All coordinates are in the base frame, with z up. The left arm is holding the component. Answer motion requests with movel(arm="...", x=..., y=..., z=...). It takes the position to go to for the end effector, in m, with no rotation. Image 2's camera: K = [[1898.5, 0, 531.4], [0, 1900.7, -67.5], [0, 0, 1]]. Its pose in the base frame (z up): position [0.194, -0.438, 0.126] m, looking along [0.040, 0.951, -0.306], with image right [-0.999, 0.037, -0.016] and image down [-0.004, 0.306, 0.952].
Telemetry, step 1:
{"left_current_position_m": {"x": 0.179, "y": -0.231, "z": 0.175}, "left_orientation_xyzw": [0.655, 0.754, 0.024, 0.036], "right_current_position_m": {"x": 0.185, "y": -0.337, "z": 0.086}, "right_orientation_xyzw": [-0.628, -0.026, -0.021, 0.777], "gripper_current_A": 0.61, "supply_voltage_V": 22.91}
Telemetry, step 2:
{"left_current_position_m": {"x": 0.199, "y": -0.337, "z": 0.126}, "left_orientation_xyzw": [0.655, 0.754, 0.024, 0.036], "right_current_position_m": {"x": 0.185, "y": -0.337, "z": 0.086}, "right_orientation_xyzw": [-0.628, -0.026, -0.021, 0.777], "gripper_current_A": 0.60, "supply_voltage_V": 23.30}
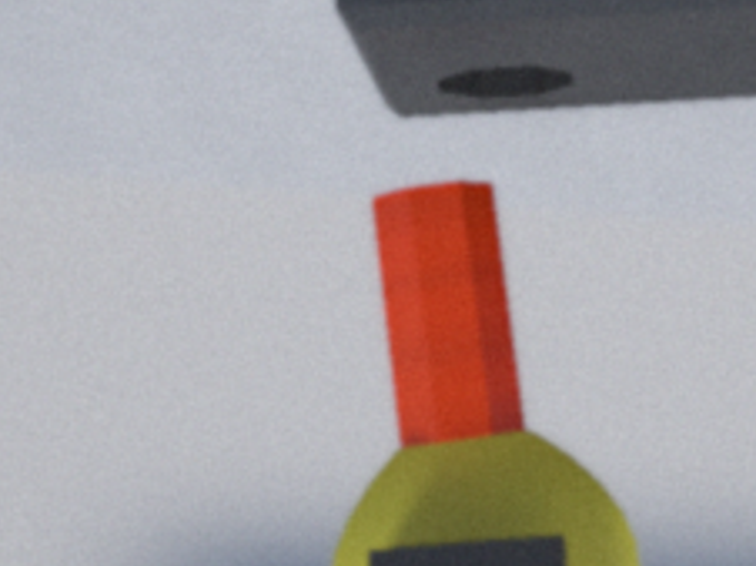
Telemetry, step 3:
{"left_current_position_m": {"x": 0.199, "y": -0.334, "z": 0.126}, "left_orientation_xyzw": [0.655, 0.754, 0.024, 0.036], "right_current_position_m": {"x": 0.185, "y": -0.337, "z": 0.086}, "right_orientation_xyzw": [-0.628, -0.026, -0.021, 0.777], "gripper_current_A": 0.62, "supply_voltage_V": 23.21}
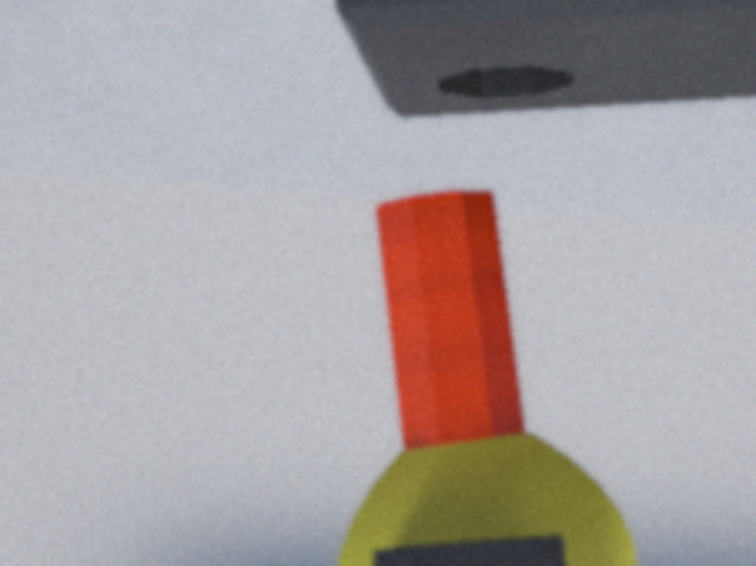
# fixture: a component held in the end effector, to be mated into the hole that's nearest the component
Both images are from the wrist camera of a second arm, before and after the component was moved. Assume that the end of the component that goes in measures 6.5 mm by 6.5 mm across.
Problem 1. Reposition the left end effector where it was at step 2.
movel(arm="left", x=0.199, y=-0.337, z=0.126)
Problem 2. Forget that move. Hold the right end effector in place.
movel(arm="right", x=0.185, y=-0.337, z=0.086)
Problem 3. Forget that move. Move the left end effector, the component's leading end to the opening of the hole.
movel(arm="left", x=0.195, y=-0.334, z=0.119)
